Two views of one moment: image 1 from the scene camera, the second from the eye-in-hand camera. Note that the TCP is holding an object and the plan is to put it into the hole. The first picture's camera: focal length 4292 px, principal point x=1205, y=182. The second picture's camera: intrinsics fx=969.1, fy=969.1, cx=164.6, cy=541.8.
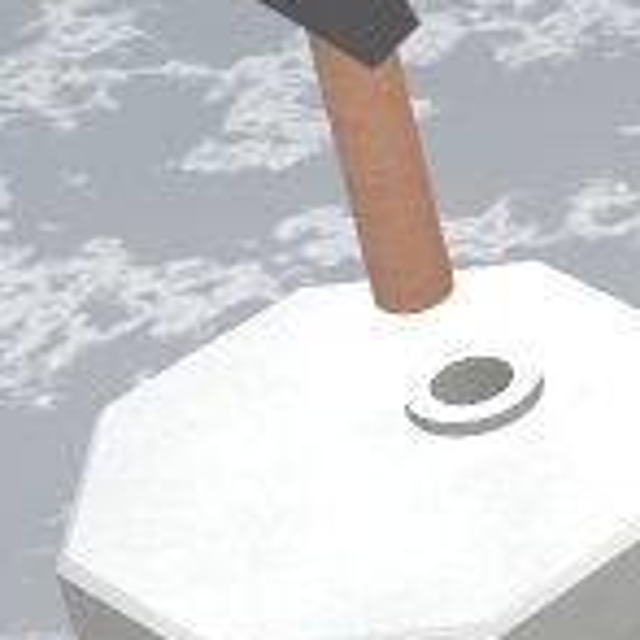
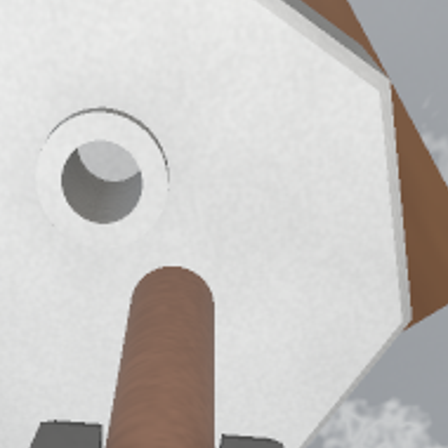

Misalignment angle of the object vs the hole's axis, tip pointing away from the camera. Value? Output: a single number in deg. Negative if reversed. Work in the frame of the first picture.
-0.5

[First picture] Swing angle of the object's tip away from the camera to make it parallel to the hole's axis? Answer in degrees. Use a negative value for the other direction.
0.5

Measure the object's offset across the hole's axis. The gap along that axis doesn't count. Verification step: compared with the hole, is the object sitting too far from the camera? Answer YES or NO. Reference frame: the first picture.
NO

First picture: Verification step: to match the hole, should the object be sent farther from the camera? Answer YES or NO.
YES
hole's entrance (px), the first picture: x=471, y=380
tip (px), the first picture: x=414, y=292
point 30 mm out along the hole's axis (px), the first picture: x=413, y=136
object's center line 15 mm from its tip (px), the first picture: x=382, y=164
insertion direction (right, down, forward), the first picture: [0.10, 0.83, 0.54]
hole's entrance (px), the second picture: x=101, y=183
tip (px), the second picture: x=172, y=306
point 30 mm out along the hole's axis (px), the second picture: x=72, y=285
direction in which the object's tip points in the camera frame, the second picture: [0.04, -0.58, 0.81]
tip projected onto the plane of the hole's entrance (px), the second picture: x=175, y=243
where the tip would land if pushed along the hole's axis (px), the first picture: x=450, y=440
